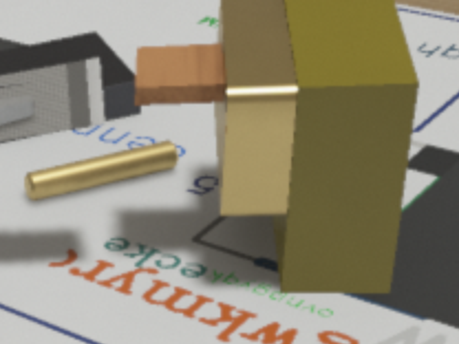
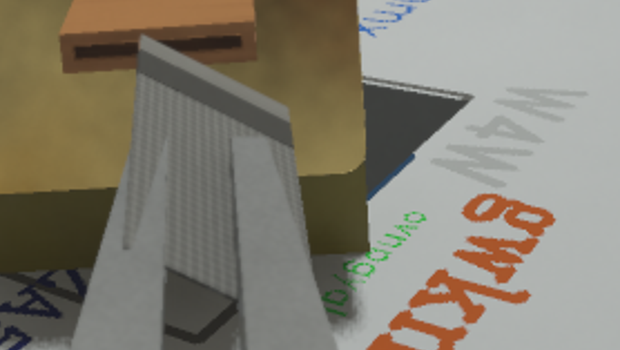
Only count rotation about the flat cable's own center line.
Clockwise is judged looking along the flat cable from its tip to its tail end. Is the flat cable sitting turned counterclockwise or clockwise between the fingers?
Counterclockwise
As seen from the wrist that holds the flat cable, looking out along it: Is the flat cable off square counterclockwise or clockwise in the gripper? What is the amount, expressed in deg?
29° clockwise
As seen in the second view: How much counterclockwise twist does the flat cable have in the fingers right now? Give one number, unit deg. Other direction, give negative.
-29
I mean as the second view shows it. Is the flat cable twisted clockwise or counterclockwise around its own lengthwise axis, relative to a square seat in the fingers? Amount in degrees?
29° clockwise
